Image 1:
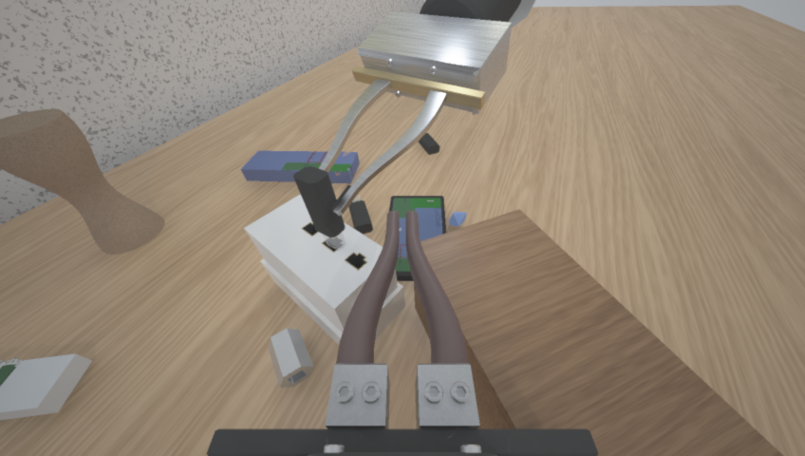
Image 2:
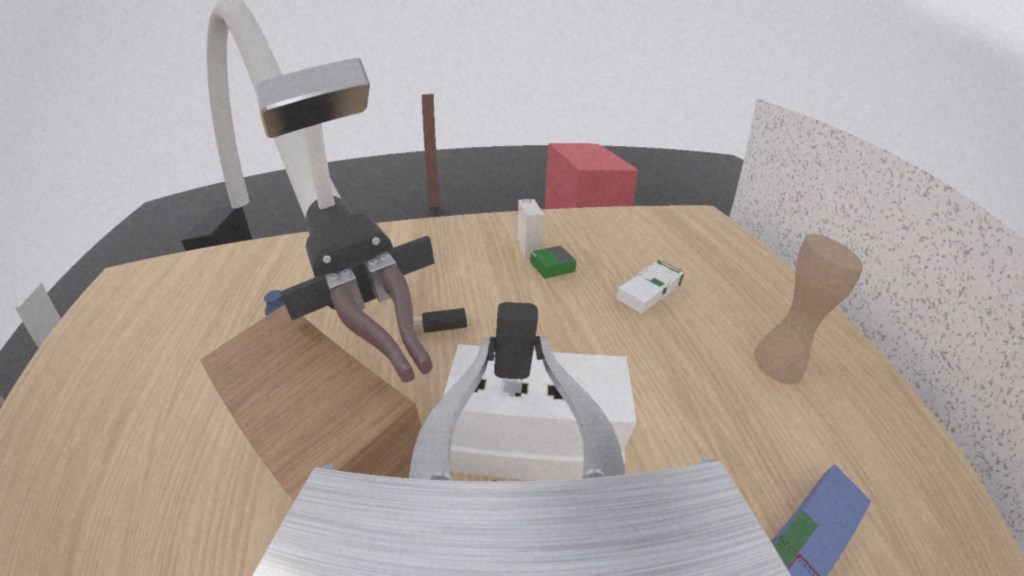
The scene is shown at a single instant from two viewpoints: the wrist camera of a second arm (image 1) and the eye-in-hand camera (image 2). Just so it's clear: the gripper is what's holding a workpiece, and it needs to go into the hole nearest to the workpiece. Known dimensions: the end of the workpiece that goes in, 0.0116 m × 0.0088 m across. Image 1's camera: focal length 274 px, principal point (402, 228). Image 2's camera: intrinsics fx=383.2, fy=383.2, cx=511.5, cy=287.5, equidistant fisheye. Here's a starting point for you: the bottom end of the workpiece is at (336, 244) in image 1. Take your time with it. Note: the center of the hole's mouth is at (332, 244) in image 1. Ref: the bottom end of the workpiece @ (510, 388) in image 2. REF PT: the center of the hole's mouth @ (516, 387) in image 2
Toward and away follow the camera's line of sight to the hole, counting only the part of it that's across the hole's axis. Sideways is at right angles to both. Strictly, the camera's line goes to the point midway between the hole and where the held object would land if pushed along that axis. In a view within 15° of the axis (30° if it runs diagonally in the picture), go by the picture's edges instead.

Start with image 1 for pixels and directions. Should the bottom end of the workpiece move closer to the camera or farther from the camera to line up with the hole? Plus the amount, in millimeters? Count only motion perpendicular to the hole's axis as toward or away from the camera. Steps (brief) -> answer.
Image 1: tip at (336, 244), hole at (332, 244)
Image 2: tip at (510, 388), hole at (516, 387)
Let g be the gap along the axis, d the offset away from image 1's camera, and s the offset to the right in image 1
s ≈ 2.6 mm
In image 1 it looks -1.4 mm out along the axis: 0.7 g + 0.71 d - 0.01 s = -1.4
In image 2 it looks -0.5 mm out along the axis: 0.64 g - 0.38 d - 0.67 s = -0.5
Solving: g = 0.5 mm, d = -2.4 mm
Answer: 2.4 mm farther

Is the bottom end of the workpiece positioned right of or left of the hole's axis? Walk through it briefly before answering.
Tip at (336, 244), hole at (332, 244)
Gap along the axis ≈ 0.5 mm
Pushed straight in, it lands at (336, 245)
Its miss has a component of 3.9 px right
Scale that way ≈ 1.54 px/mm
Offset = 3.9 / 1.54 = 2.5 mm
Answer: right

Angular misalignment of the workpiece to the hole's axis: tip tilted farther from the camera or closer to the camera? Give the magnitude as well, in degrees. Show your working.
If it were straight, the workpiece would be seen about 44° from end-on
It's seen about 47° from end-on
Its upper end leans 47 - 44 = 3° farther from the camera, so its tip points closer to the camera
Answer: 3° closer
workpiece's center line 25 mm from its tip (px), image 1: (326, 216)
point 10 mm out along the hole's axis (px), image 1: (328, 233)
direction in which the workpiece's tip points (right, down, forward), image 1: [0.09, 0.73, 0.68]
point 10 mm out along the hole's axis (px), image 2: (516, 375)
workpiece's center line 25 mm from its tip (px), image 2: (513, 356)
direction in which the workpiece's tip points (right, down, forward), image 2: [-0.07, 0.81, 0.58]
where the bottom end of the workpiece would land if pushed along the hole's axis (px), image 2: (510, 388)

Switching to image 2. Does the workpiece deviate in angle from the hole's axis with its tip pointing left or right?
left

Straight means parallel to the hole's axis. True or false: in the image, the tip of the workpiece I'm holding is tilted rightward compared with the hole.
False
